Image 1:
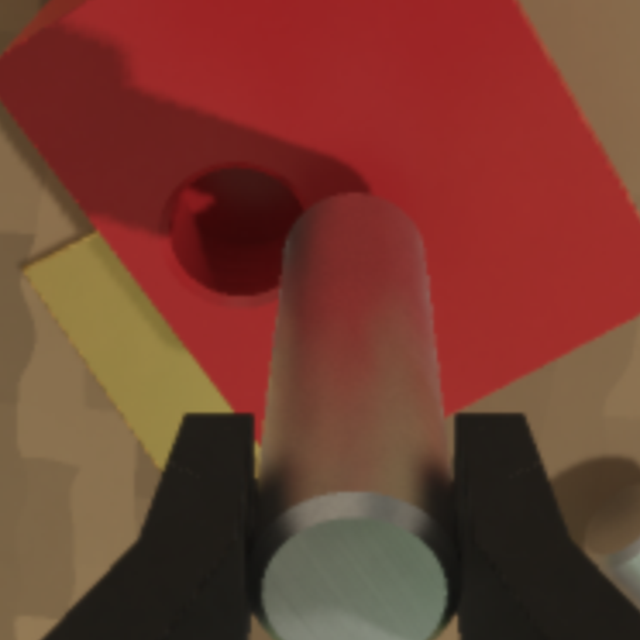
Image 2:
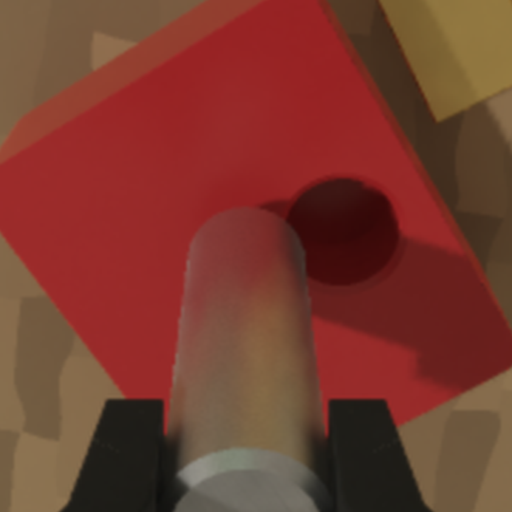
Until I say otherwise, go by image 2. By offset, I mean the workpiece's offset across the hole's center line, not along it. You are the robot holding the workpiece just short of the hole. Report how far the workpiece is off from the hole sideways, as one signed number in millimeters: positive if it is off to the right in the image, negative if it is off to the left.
-21 mm
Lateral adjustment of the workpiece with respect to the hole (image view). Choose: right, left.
Right
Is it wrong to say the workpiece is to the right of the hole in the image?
Yes
